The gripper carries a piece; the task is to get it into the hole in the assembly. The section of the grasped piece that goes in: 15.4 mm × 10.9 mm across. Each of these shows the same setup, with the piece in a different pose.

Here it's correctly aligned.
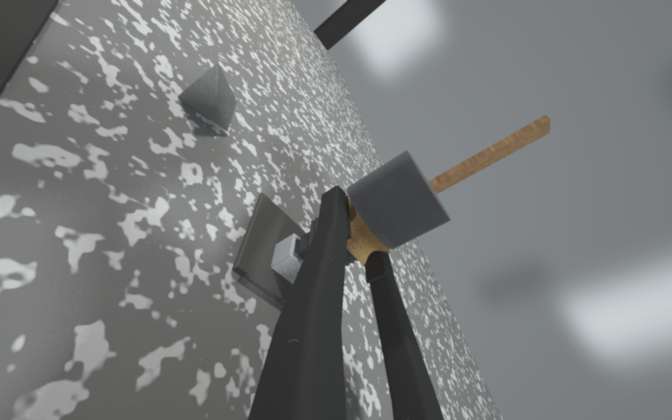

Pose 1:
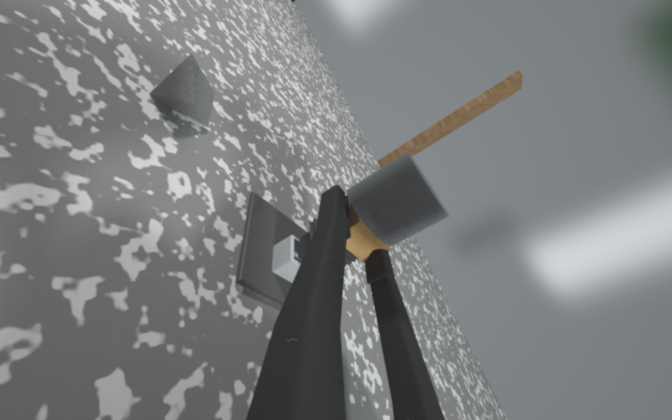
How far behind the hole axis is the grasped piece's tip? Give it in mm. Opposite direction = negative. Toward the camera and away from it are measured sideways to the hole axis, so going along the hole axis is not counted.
-0.4
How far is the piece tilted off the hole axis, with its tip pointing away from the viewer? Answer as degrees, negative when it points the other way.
0.0
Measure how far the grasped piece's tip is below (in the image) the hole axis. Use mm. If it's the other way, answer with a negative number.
0.2
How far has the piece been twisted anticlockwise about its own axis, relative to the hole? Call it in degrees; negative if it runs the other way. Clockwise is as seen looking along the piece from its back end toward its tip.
0.0
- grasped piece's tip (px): (306, 255)
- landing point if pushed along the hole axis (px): (305, 256)

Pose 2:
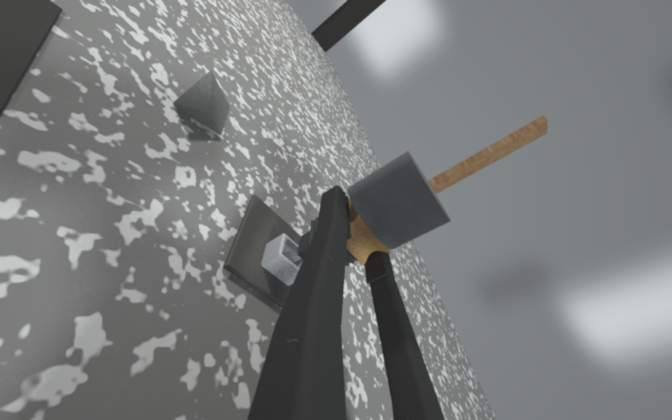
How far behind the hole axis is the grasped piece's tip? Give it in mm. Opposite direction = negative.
-4.3
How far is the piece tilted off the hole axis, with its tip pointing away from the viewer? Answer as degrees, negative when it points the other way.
-0.1
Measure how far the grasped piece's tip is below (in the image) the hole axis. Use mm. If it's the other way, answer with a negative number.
3.1
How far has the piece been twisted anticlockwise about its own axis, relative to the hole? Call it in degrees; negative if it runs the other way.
1.0
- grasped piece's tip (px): (306, 255)
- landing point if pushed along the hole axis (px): (294, 262)

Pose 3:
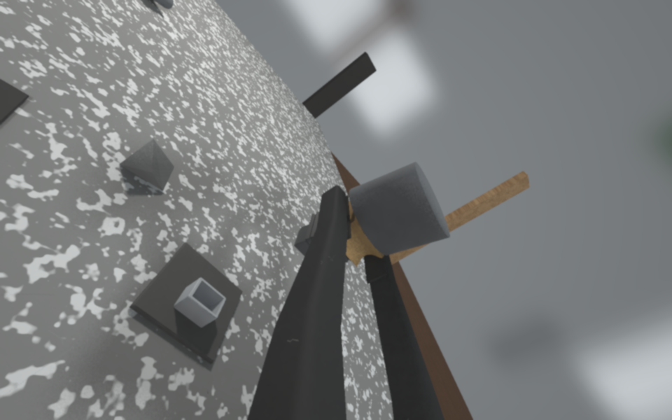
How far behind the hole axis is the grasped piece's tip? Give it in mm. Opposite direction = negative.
-1.3
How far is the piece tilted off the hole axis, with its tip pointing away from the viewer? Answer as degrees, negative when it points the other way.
10.5
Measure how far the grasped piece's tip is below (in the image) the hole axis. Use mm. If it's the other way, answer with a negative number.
4.7
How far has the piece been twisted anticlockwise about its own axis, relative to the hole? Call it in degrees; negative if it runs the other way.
8.3
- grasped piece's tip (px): (303, 246)
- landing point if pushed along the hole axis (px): (211, 305)
